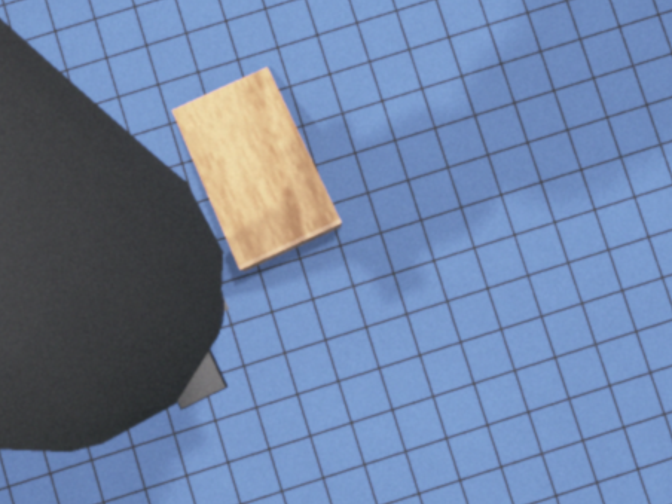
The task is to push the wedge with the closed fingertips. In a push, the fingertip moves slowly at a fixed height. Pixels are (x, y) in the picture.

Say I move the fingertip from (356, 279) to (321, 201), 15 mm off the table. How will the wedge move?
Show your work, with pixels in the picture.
In the picture, it goes mostly up.
The center of mass is at (265, 188).
The push's line passes right of the center of mass.
Pushing up, right of the center of mass, turns it counterclockwise.
Answer: It slides, and turns counterclockwise by about 10° (seen from above).
